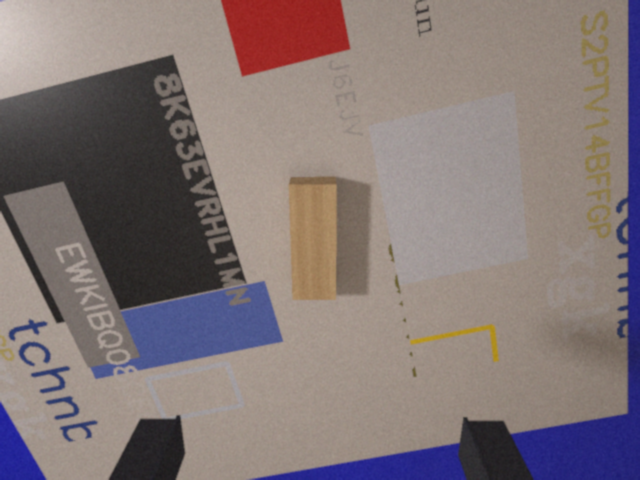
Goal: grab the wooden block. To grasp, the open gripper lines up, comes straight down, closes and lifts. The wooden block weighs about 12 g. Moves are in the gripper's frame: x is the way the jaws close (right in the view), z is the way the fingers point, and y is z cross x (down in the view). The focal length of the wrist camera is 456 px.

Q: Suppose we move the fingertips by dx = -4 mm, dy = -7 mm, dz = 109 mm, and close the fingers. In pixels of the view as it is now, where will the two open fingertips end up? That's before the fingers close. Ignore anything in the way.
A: (239, 246) and (386, 246)

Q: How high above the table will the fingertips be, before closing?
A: 21 mm

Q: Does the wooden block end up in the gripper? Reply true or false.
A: false

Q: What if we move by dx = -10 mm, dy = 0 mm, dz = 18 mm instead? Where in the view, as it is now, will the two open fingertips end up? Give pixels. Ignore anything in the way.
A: (167, 385) and (407, 387)

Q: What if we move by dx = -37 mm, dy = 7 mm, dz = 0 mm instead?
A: (39, 456) and (309, 458)

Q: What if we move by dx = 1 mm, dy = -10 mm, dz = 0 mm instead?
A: (184, 399) and (471, 401)
